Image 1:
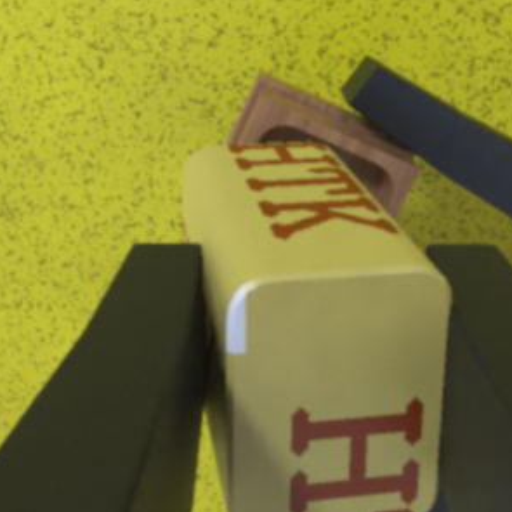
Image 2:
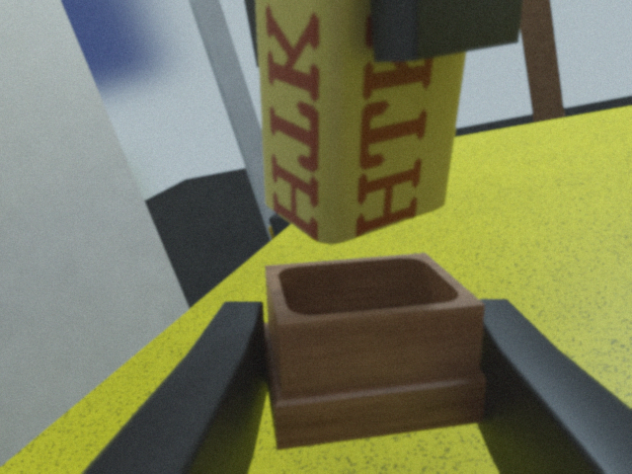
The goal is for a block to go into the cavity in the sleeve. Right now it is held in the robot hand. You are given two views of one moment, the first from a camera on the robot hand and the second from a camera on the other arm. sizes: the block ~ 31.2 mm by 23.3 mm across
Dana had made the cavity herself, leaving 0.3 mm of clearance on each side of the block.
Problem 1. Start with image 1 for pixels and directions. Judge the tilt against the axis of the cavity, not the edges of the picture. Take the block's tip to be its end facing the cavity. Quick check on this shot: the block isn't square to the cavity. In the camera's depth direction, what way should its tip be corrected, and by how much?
Away from the camera, 6°

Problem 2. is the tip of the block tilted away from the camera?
no

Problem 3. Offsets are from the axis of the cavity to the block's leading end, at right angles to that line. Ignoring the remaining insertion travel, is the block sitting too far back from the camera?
No.

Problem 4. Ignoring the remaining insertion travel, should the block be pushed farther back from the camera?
Yes.

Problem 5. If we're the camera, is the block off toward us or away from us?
toward us

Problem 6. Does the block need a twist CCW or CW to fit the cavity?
It needs a 24° twist CW.

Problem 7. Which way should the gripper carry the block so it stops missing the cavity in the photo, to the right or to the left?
It should carry it to the right.

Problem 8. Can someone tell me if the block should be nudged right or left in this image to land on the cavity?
It should be nudged right.

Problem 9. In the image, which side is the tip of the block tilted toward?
Left

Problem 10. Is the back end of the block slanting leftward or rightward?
It slants rightward.

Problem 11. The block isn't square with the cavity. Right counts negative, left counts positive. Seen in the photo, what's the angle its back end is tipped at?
-10°
